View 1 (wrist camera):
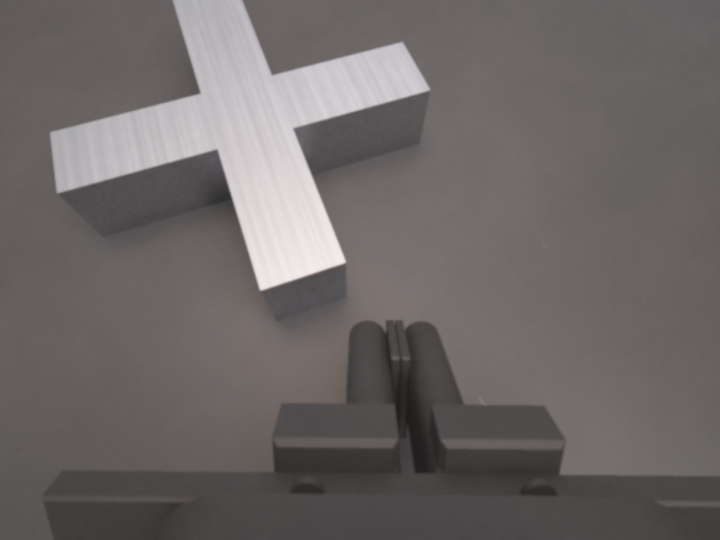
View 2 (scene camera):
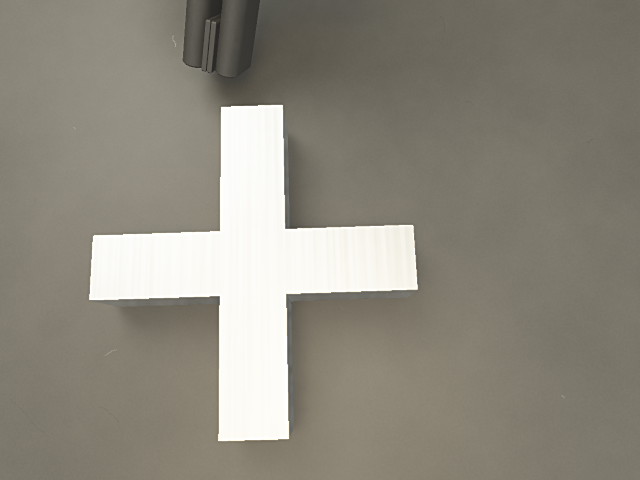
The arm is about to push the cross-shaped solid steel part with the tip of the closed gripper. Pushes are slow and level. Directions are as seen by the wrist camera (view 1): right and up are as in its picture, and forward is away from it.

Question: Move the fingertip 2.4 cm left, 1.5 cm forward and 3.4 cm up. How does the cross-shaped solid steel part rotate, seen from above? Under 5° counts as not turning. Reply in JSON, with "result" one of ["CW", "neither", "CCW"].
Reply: {"result": "neither"}

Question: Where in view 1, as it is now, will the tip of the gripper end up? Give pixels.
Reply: (312, 236)

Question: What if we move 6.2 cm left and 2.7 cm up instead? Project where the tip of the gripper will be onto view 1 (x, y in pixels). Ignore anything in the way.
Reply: (168, 258)

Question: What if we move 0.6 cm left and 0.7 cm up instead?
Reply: (371, 331)

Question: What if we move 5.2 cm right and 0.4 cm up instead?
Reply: (581, 342)
